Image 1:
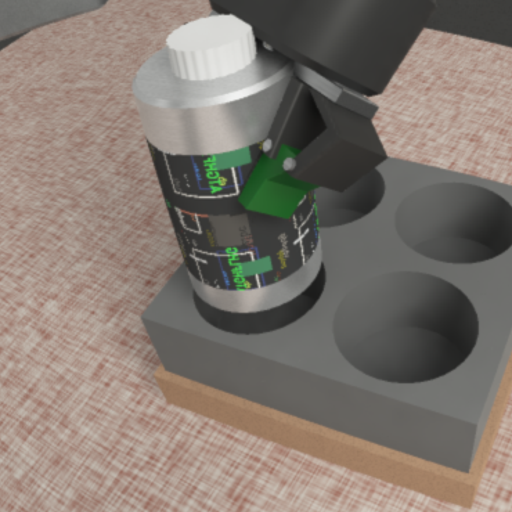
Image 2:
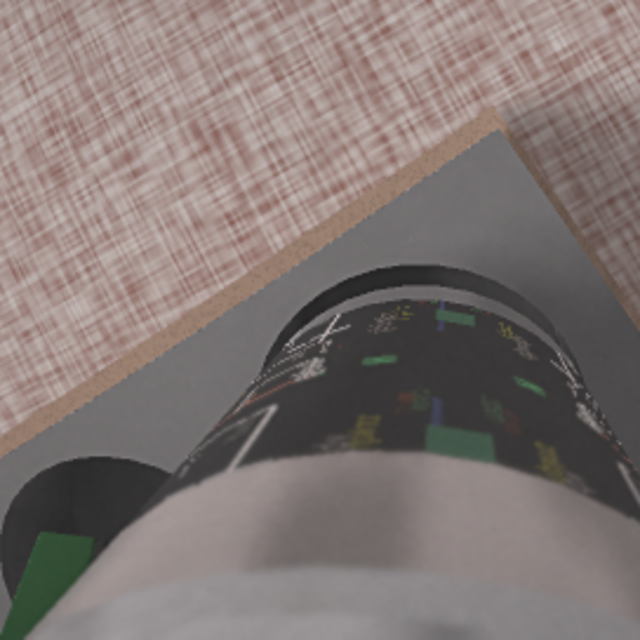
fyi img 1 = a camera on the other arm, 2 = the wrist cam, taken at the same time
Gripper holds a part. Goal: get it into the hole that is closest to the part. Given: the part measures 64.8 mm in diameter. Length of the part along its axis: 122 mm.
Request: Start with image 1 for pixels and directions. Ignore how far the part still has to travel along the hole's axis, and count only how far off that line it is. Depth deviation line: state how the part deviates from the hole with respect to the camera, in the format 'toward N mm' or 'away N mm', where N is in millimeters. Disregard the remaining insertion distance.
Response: away 1.0 mm
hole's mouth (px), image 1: (258, 281)
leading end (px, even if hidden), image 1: (256, 264)
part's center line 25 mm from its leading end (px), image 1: (247, 226)
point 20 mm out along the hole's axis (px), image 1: (251, 252)
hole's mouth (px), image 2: (420, 429)
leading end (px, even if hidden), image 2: (422, 451)
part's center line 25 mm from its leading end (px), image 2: (418, 504)
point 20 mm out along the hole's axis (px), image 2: (416, 464)
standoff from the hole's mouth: 10.5 mm
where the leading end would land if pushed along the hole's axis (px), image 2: (424, 433)
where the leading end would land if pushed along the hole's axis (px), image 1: (259, 279)
